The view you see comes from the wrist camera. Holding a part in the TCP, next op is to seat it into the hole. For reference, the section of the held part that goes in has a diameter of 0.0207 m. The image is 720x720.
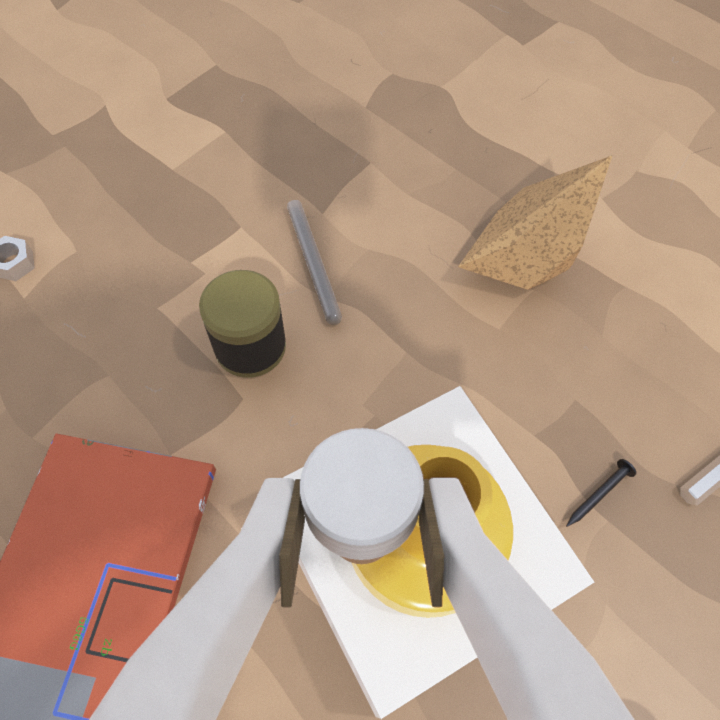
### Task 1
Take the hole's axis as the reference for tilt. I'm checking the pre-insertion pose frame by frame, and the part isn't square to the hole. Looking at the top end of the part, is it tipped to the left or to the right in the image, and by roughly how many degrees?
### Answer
To the left, about 3°
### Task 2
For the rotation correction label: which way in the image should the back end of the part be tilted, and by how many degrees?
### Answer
Right, 3°
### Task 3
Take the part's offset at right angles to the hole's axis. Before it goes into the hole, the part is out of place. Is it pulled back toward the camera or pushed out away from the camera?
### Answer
Pulled back
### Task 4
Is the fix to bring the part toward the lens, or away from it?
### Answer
Away from the lens, 21.5 mm.
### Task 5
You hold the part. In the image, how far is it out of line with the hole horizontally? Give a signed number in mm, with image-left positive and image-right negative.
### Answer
+19.3 mm
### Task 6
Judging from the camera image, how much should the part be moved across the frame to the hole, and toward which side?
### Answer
19.3 mm toward the right
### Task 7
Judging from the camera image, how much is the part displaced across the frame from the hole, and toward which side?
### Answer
19.3 mm toward the left
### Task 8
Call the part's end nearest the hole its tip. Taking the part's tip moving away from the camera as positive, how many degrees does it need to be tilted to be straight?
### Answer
4°
